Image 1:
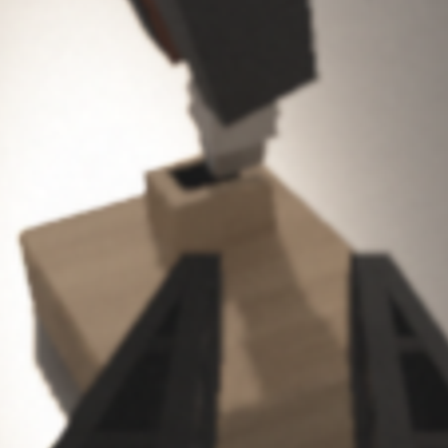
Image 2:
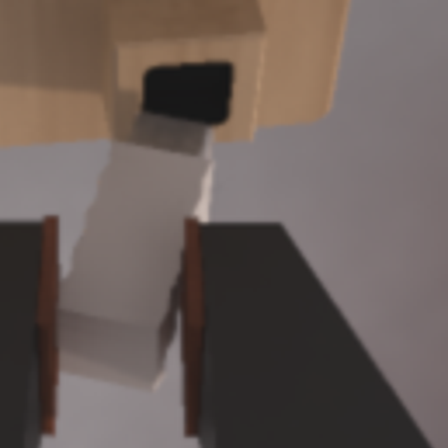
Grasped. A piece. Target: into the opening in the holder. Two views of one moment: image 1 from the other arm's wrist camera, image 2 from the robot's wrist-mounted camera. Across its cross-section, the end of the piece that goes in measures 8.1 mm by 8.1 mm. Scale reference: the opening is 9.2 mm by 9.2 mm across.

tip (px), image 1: [231, 153]
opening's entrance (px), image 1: [204, 173]
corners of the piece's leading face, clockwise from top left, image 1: [196, 142], [245, 128], [266, 163], [216, 178]
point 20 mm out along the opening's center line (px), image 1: [185, 46]
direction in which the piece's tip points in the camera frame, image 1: [-0.04, 0.74, 0.67]
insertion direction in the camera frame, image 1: [0.11, 0.92, 0.38]
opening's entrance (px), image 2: [187, 96]
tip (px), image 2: [173, 145]
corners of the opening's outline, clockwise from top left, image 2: [143, 66], [236, 59], [229, 125], [140, 132]
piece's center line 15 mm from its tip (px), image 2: [137, 255]
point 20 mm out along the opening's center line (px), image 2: [219, 248]
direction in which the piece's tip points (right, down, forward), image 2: [0.25, -0.76, 0.60]
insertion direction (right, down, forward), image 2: [-0.12, -0.79, 0.61]
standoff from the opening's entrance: 2.7 mm
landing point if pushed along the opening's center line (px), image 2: [169, 125]
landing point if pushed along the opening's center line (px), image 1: [233, 170]
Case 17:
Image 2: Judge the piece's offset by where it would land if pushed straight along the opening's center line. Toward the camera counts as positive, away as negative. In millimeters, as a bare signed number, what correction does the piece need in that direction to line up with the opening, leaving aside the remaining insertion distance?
3.6
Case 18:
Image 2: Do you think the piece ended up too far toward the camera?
No
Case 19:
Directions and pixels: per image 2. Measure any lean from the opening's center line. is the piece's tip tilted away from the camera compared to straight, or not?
yes
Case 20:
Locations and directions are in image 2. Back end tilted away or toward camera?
toward
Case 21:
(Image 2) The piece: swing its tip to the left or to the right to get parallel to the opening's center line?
left
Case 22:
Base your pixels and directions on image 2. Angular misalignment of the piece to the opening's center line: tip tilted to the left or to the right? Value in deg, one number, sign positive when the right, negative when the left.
21
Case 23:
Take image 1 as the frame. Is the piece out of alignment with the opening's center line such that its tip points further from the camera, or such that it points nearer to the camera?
further
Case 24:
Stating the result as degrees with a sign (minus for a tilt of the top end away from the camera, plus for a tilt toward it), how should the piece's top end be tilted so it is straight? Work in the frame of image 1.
-21°
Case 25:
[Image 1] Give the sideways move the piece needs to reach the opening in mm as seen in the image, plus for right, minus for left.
-4.3 mm
